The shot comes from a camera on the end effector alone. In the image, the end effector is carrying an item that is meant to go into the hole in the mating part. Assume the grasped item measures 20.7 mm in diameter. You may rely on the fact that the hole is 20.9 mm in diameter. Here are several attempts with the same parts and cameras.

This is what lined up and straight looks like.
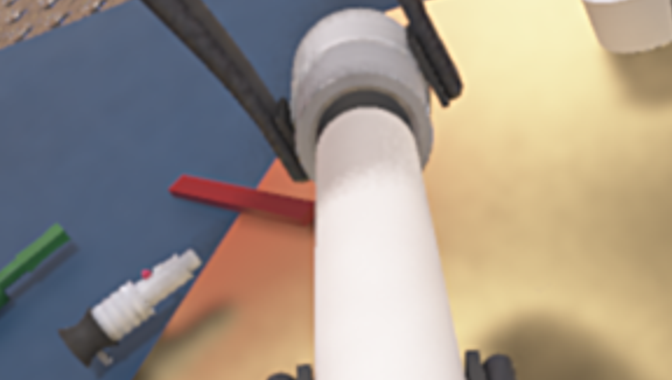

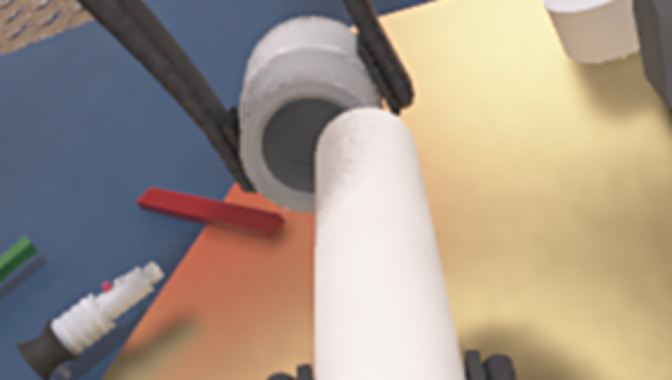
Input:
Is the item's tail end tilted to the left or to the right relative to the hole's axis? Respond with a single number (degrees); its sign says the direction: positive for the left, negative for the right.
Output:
0
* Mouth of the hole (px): (310, 148)

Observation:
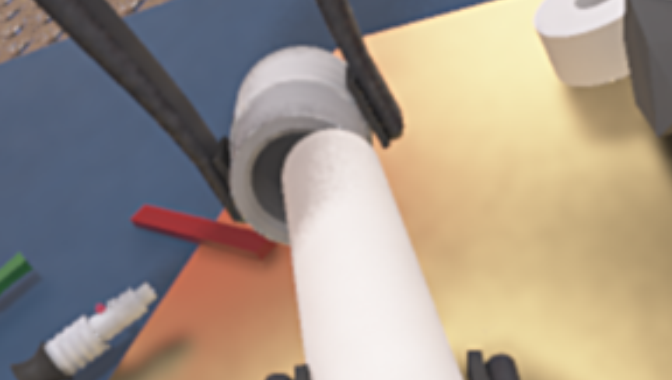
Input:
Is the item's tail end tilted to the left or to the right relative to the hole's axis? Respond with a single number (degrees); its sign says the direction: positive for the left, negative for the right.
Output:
-4
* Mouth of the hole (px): (300, 182)

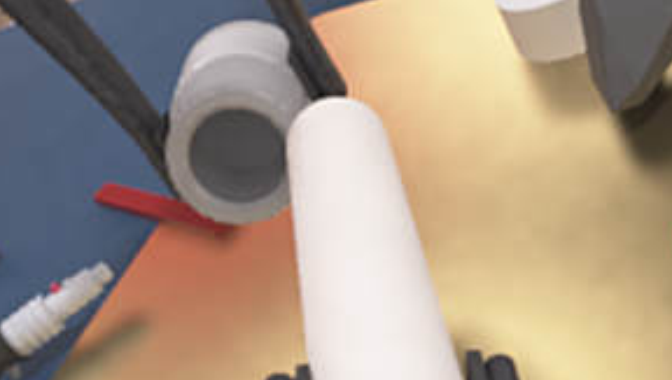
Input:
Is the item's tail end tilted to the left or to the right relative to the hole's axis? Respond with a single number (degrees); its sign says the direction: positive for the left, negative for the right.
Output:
-4
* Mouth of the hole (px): (238, 159)

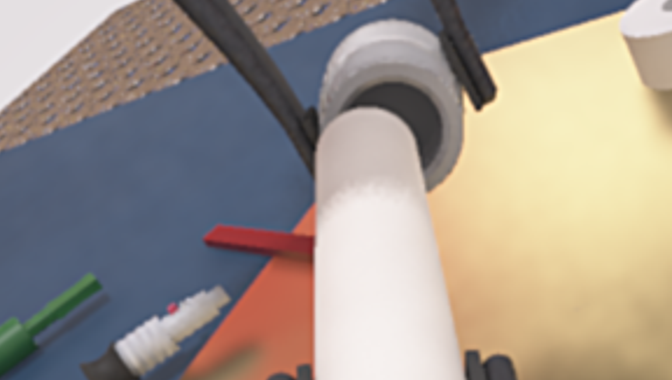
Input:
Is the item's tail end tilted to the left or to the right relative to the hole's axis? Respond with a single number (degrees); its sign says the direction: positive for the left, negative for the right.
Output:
-3
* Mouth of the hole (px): (392, 134)

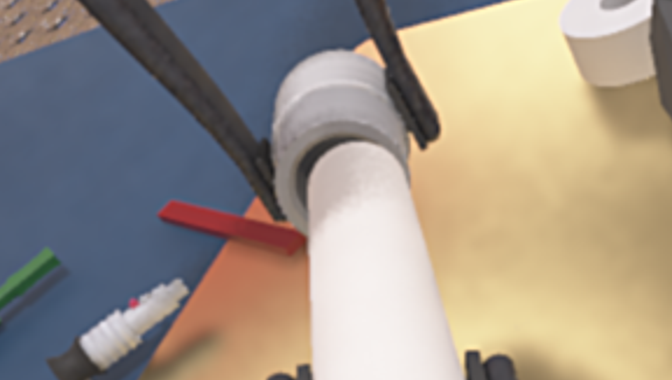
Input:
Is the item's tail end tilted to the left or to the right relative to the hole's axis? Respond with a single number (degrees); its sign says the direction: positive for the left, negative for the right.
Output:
-1
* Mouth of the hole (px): (342, 184)

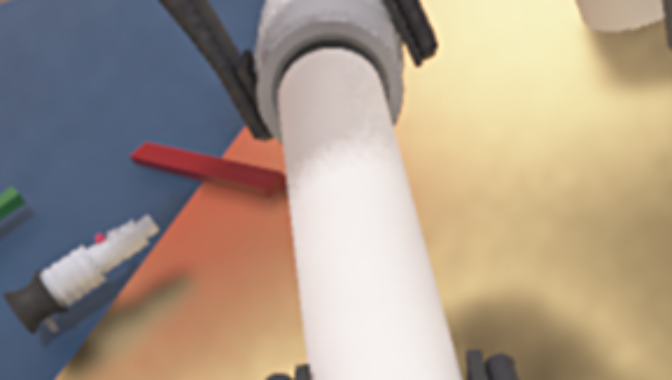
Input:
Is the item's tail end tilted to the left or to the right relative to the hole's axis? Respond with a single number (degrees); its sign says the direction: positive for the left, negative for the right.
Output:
-4
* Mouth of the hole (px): (330, 93)

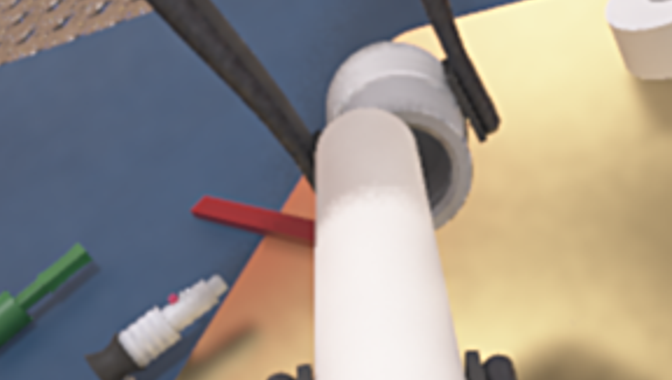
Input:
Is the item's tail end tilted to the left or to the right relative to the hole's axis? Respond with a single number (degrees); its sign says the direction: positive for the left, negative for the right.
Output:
0
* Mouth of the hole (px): (404, 176)
